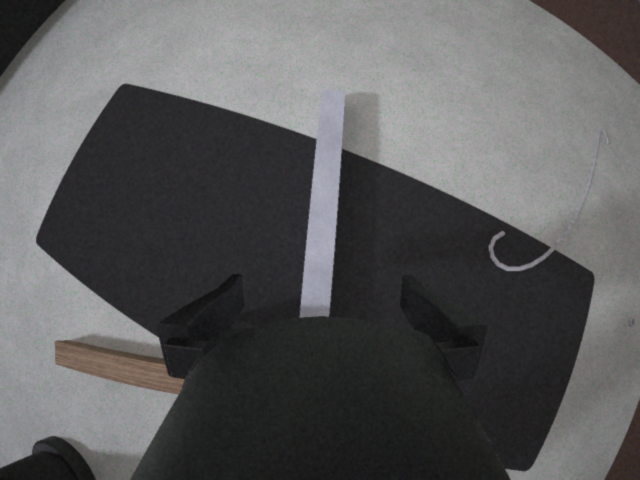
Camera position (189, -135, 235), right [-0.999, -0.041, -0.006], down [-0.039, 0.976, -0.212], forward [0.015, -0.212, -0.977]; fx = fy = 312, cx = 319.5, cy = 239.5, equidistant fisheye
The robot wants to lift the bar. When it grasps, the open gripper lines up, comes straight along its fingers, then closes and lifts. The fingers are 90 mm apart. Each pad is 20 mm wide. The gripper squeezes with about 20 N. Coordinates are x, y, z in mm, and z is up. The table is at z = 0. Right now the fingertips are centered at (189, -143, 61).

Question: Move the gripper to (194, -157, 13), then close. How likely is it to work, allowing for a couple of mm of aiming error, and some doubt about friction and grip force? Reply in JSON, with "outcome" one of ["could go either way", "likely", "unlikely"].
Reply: {"outcome": "likely"}

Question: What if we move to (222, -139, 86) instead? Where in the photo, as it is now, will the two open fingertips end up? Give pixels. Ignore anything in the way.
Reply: (172, 292) and (348, 296)

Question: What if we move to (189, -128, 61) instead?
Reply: (241, 318) and (400, 318)

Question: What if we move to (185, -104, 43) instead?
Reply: (253, 355) and (398, 355)

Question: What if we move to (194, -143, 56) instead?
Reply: (236, 290) and (390, 291)

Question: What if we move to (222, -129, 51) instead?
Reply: (195, 311) and (342, 315)

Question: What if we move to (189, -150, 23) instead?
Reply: (257, 283) and (387, 284)

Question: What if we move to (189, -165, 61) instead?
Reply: (245, 252) and (401, 253)
